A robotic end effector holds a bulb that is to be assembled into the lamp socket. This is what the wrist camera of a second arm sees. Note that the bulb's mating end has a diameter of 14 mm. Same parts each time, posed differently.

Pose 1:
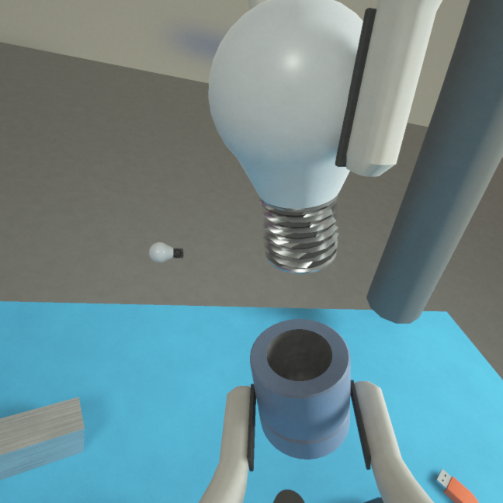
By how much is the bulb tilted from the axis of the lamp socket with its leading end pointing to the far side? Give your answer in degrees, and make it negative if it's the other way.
3

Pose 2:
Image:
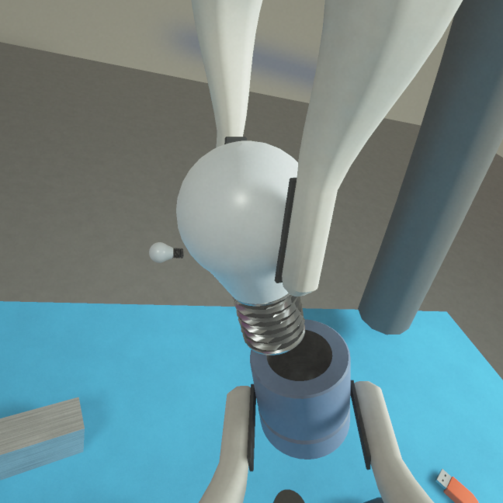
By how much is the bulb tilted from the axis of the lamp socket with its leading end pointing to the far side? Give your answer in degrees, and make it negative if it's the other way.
-3

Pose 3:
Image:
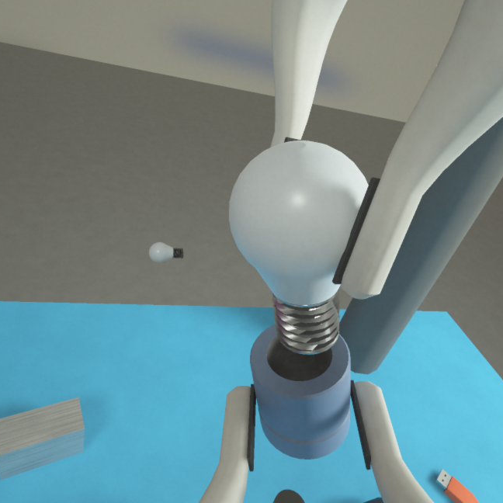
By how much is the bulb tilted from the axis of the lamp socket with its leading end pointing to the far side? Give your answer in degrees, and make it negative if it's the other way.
0

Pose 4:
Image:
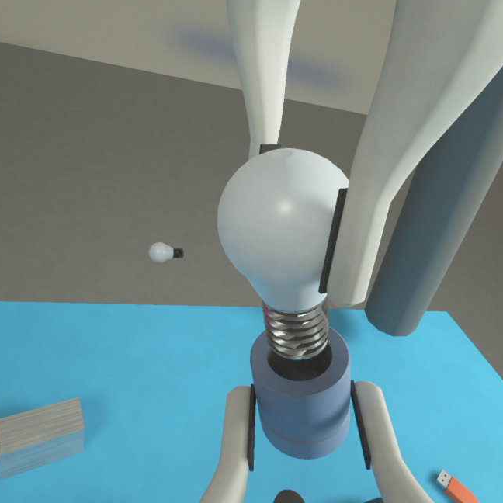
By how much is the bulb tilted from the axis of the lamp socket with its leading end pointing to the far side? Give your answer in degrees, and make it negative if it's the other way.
0

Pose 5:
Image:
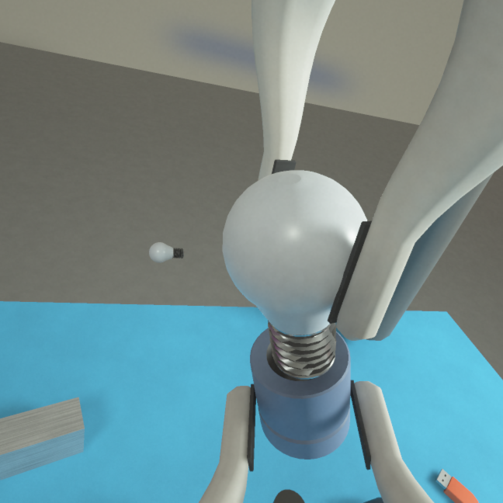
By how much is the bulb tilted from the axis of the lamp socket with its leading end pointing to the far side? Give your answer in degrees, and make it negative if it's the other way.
3

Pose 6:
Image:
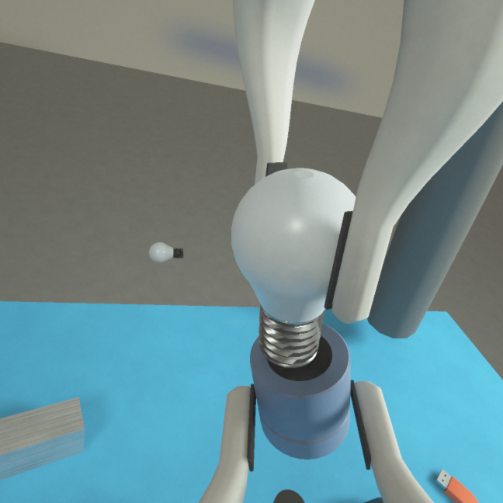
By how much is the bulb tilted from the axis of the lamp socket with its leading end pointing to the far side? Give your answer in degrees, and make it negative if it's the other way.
0
